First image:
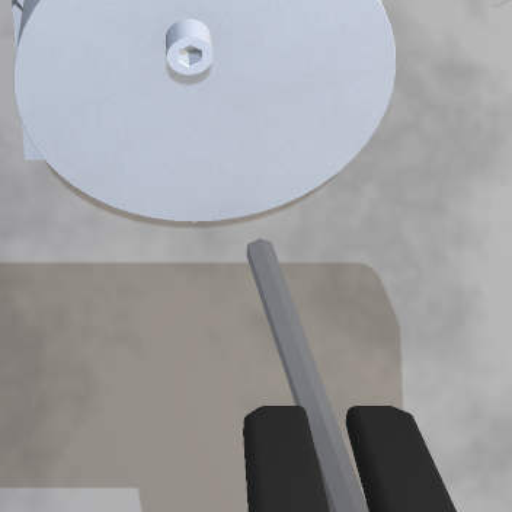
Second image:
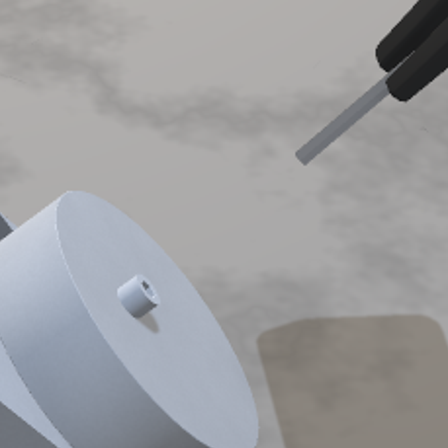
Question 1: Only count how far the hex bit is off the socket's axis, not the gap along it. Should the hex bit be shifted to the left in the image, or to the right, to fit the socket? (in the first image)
It should be shifted to the left.
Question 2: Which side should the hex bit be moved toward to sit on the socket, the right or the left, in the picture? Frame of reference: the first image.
left
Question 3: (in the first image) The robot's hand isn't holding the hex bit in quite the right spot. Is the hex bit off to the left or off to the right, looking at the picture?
It's off to the right.
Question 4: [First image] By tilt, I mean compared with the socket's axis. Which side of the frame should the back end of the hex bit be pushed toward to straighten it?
Left
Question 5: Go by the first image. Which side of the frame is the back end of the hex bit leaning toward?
Right
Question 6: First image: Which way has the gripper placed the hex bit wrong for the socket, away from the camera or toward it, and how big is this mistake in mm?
Away from the camera, 1 mm.
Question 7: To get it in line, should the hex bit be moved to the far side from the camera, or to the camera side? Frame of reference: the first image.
To the camera side, 1 mm.
